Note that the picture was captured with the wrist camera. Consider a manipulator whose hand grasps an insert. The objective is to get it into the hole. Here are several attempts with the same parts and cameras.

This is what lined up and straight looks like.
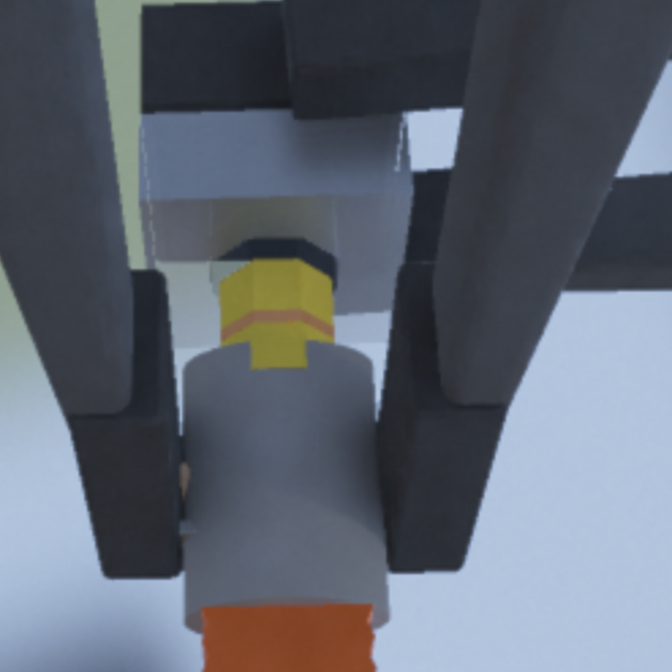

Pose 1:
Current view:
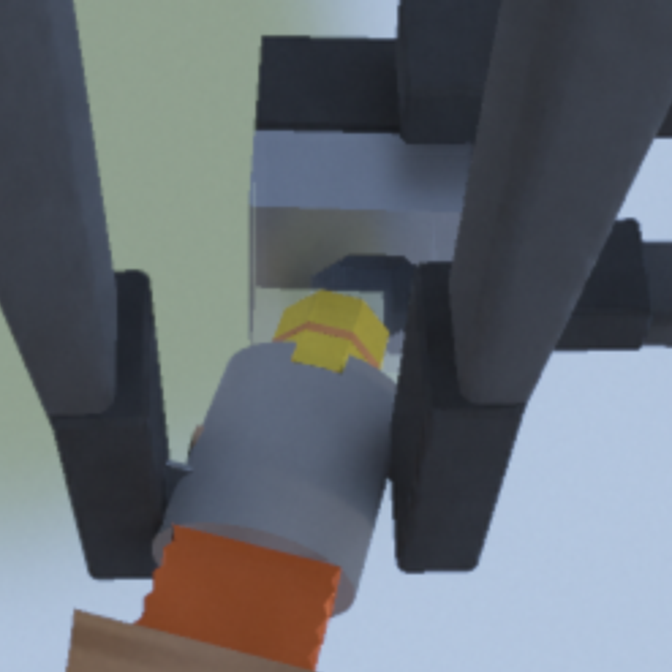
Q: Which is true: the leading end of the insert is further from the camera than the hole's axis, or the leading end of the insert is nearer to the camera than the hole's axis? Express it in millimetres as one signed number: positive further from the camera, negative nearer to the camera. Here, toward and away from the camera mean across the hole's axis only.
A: 2.1
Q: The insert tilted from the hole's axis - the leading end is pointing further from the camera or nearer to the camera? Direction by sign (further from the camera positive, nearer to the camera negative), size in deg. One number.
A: 15
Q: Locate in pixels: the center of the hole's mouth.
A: (372, 296)
